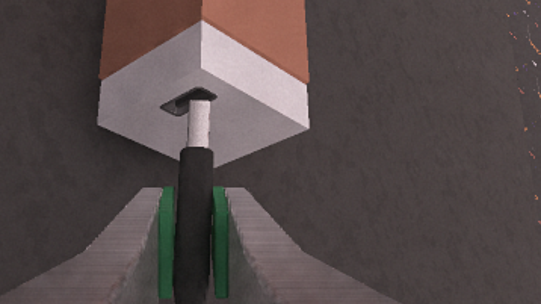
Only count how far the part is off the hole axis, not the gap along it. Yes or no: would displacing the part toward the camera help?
No

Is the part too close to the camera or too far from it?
Too close

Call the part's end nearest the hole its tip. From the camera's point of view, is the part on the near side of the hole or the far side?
The near side.

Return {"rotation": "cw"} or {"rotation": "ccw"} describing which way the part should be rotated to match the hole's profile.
{"rotation": "cw"}

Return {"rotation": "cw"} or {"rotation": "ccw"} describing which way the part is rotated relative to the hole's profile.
{"rotation": "ccw"}

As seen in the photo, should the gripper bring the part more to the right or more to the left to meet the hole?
It should bring it more to the left.

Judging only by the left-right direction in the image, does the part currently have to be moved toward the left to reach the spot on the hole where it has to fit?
Yes

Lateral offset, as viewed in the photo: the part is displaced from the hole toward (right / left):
Right
